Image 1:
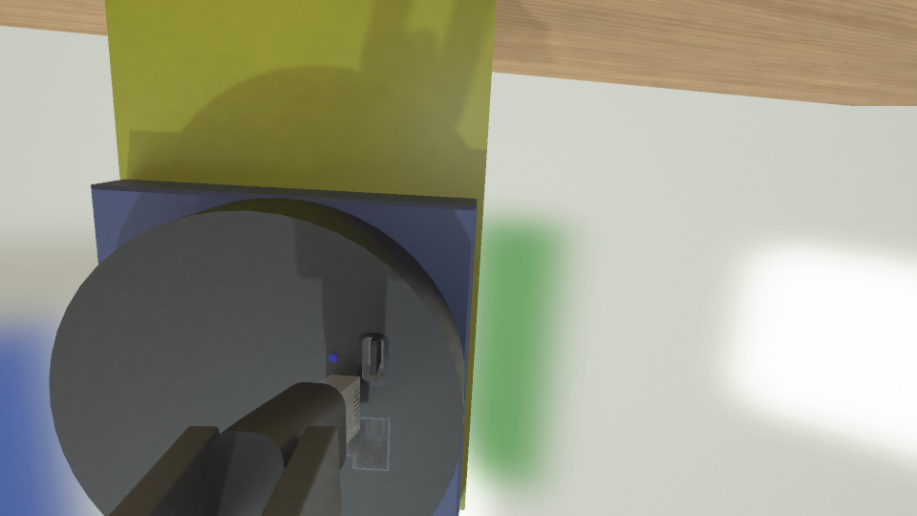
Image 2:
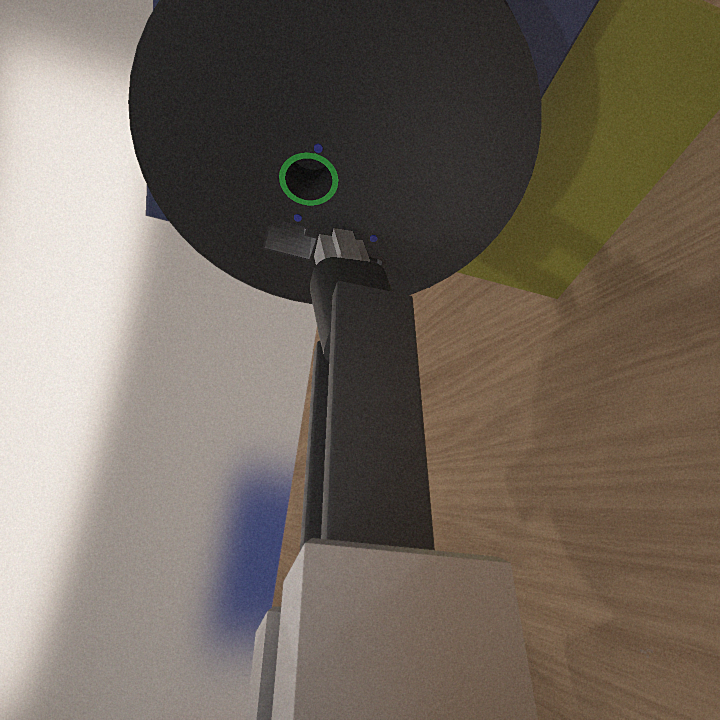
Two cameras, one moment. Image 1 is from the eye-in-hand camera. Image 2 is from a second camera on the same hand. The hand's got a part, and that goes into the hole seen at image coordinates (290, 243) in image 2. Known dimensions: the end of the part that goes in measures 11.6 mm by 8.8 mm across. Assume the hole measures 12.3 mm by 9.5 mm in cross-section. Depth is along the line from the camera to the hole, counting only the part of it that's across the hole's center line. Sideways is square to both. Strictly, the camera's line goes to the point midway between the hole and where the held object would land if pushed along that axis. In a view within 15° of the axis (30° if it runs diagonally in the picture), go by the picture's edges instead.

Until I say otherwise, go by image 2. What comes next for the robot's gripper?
Swing the part's rear end 9° left and 8° away from the camera, pivoting on its tip. Roll it 3° clockwise, as seen from its rear end. Move the part 13 mm left and 3 mm away from the camera. Then push it straight in.
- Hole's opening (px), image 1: (371, 443)
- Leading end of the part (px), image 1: (346, 401)
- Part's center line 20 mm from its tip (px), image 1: (304, 437)
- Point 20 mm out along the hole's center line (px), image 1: (353, 500)
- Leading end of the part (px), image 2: (338, 247)
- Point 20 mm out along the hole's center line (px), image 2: (283, 295)
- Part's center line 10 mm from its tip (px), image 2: (344, 268)
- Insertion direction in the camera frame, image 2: [0.00, -0.77, 0.64]
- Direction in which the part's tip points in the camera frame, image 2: [-0.18, -0.67, 0.72]
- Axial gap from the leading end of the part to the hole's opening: 3 mm
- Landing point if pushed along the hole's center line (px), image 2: (338, 239)
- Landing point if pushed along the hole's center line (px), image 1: (349, 394)
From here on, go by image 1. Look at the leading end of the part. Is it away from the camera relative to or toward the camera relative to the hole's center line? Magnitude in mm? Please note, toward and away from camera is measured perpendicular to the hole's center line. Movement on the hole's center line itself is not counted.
10 mm toward
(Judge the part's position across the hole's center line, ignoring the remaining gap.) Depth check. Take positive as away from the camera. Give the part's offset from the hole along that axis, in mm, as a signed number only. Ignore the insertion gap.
-10
